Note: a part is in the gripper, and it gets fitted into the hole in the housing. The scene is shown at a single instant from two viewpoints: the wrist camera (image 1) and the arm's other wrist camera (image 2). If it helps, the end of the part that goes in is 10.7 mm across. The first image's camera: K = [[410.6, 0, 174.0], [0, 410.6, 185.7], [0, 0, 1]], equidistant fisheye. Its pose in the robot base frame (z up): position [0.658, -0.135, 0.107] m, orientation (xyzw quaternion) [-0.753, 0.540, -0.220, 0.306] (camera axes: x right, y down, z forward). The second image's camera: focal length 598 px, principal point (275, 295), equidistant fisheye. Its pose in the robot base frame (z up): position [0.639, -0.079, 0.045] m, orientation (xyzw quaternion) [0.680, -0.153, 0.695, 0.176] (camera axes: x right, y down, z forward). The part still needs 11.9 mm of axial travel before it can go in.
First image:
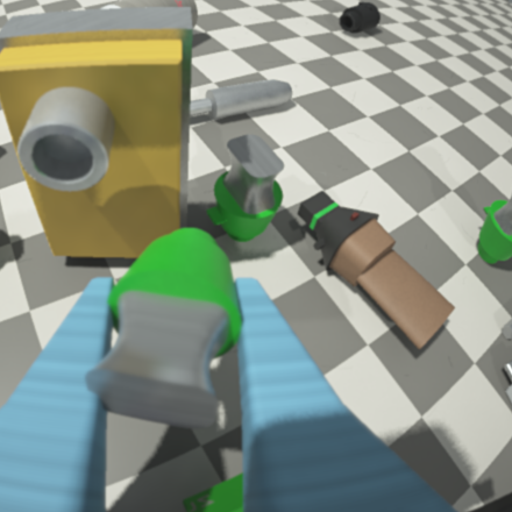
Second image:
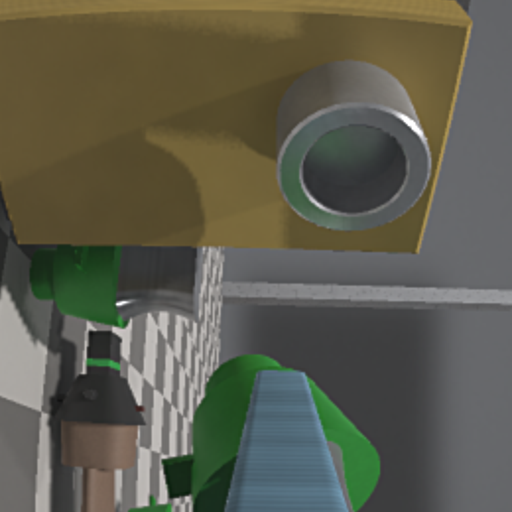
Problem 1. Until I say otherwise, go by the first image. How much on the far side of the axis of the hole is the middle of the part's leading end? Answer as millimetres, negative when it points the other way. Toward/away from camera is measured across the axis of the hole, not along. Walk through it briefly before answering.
The first image: tip at (191, 250), hole at (61, 160)
The second image: tip at (244, 384), hole at (355, 173)
Let g be the gap along the axis, d the offset away from the first image's camera, and s the offset to the right in the first image
s ≈ 26.2 mm
In the first image it looks 9.4 mm out along the axis: 0.7 g + 0.7 d - 0.17 s = 9.4
In the second image it looks 23.6 mm out along the axis: 0.57 g - 0.34 d + 0.75 s = 23.6
Solving: g = 11.7 mm, d = 8.1 mm
=> +8.1
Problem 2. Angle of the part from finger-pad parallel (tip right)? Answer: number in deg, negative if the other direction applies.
+11
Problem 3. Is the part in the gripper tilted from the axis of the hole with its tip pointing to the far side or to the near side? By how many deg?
Far side, 15°
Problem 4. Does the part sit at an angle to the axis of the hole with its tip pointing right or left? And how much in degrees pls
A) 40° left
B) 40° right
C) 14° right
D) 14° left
C
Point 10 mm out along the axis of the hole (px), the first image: (50, 198)
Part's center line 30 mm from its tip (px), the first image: (155, 382)
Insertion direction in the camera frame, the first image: [0.00, -0.72, 0.70]
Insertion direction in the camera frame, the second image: [0.00, -0.72, 0.70]
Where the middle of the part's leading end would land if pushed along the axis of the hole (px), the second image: (247, 316)
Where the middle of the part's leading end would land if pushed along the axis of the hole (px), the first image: (190, 203)
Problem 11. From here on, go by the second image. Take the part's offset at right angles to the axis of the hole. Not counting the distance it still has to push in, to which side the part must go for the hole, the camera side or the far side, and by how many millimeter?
To the camera side, 23.5 mm.
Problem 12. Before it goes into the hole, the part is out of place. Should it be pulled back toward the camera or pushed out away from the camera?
Pulled back
